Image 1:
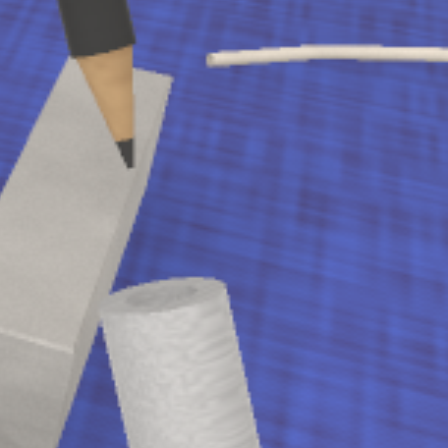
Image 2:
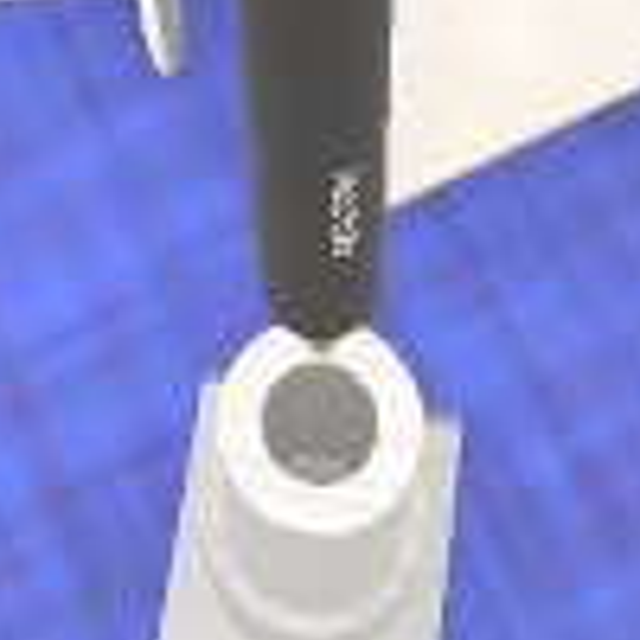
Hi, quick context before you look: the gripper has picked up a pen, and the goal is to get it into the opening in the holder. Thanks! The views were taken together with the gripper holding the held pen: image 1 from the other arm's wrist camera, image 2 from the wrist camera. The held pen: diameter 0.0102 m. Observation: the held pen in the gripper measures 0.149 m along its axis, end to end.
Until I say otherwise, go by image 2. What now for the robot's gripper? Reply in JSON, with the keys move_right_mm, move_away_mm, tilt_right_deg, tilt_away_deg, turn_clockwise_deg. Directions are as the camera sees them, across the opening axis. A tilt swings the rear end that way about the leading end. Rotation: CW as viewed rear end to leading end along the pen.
{"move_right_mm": 0.1, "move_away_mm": -0.2, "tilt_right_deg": 2, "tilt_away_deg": 0, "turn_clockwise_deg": 0}
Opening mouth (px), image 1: (160, 295)
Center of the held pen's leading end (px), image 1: (131, 167)
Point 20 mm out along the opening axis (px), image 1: (134, 173)
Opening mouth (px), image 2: (319, 422)
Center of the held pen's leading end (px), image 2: (322, 350)
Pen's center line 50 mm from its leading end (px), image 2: (317, 131)
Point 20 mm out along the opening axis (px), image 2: (323, 356)
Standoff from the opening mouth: 21 mm
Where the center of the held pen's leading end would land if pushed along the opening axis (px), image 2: (318, 419)
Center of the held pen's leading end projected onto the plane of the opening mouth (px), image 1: (159, 295)
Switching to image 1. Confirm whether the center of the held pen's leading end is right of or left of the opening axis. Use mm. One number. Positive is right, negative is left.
0
